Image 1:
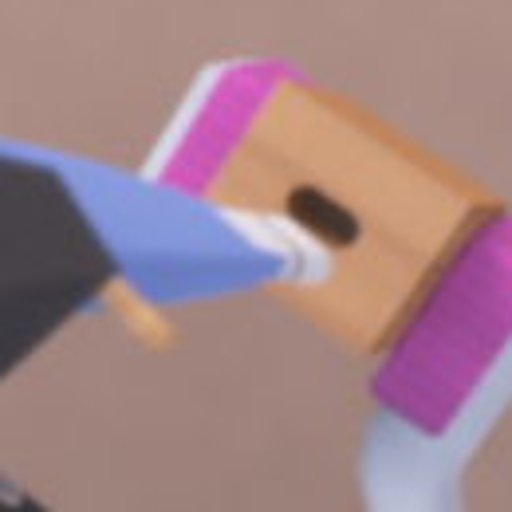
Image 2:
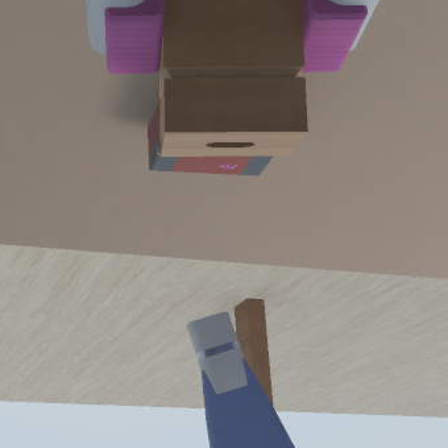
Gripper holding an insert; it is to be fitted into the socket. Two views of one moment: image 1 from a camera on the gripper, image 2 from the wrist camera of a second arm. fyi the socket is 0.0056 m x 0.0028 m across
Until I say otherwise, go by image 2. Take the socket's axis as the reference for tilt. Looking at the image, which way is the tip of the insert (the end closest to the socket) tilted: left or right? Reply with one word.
left

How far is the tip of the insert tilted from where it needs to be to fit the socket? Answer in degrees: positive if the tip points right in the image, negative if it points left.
-17°

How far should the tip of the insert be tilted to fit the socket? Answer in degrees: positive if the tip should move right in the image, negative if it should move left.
+17°

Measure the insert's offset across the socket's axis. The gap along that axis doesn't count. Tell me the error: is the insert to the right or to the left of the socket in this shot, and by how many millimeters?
To the left, 3.2 millimeters

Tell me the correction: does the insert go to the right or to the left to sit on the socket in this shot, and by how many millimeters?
To the right, 3.2 millimeters

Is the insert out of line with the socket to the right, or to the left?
left

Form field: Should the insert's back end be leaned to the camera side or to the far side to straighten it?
The back end should be leaned 5° to the far side.
